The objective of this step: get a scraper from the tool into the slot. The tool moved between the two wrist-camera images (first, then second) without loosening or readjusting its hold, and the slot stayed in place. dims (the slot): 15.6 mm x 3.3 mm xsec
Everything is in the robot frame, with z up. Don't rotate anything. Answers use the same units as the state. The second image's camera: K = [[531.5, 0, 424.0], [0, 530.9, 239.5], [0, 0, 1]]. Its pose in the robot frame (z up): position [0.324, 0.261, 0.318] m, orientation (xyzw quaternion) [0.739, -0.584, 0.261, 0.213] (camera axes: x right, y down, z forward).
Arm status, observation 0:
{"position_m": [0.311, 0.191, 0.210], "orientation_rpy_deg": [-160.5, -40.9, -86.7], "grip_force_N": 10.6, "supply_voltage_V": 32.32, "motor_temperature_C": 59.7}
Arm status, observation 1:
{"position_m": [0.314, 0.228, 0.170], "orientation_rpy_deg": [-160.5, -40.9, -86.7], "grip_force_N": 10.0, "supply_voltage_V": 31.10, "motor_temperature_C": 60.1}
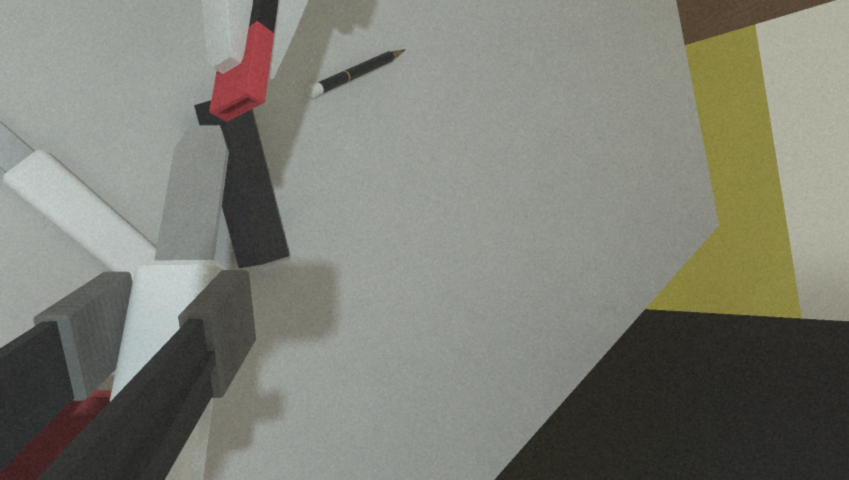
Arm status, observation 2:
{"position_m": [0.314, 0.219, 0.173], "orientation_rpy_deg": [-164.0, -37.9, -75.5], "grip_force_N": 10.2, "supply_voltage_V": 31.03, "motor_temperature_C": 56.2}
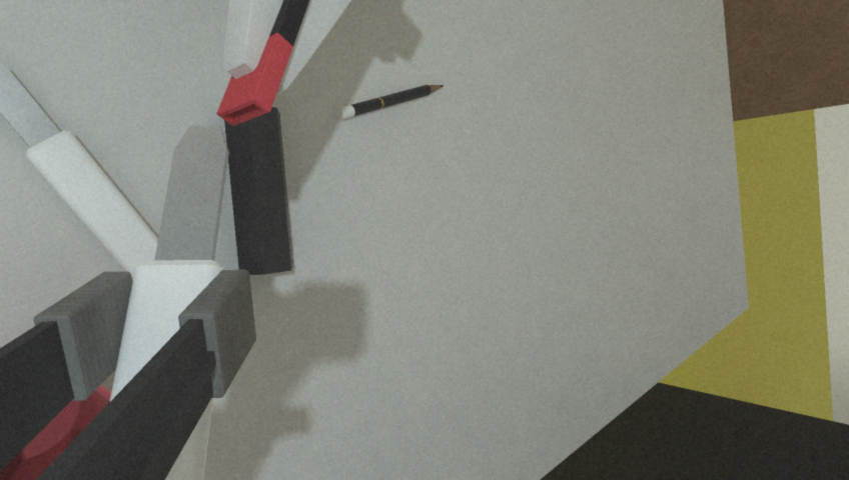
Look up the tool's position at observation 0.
[0.311, 0.191, 0.210]
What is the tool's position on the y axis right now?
0.219
